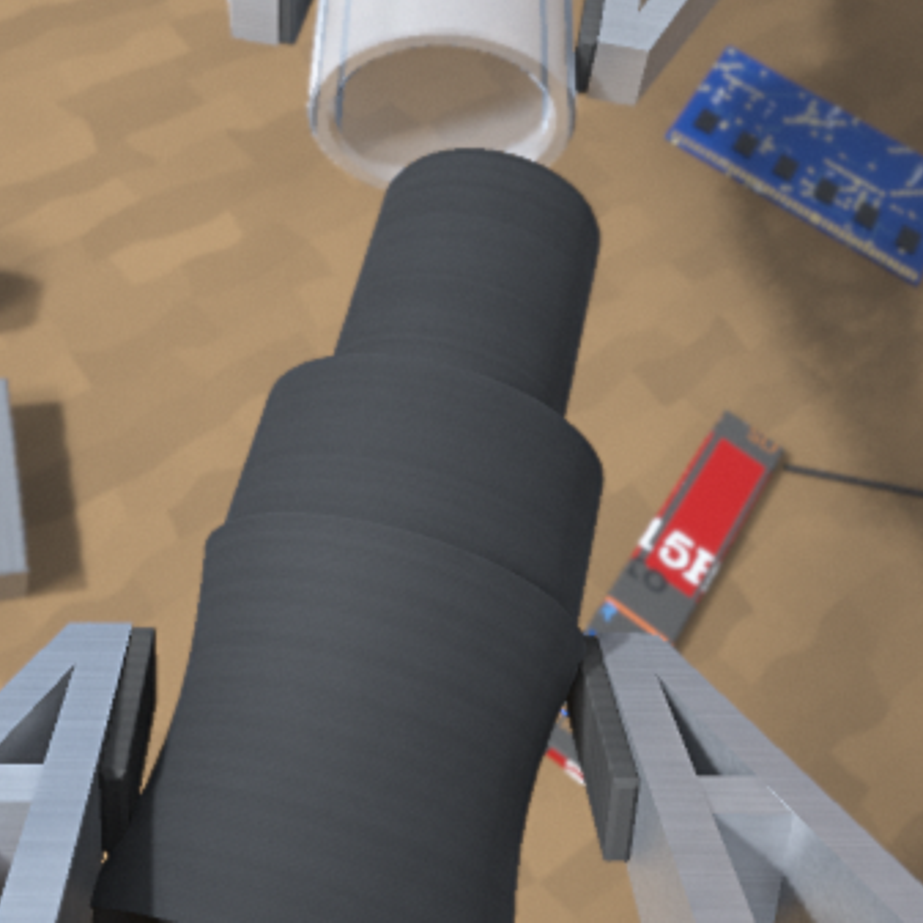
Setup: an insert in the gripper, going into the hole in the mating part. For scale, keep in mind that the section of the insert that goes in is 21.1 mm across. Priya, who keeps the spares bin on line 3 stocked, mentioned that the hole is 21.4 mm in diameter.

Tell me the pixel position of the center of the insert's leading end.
(492, 217)
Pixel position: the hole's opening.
(441, 123)
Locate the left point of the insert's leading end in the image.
(391, 198)
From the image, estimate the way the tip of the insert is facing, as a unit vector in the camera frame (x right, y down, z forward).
[0.27, -0.80, 0.54]
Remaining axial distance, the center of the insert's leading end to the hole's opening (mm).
10.9 mm
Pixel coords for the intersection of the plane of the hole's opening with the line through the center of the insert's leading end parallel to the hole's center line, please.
(493, 128)
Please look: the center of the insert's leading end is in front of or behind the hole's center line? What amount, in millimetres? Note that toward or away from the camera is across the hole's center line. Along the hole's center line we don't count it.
behind, 0.7 mm
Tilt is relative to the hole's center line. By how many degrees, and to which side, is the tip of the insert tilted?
12° to the right
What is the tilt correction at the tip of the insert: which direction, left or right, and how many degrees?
Left, 12°
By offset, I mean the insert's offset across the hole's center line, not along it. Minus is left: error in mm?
5.2 mm
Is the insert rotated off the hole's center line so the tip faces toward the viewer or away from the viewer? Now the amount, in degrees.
away, 2 degrees
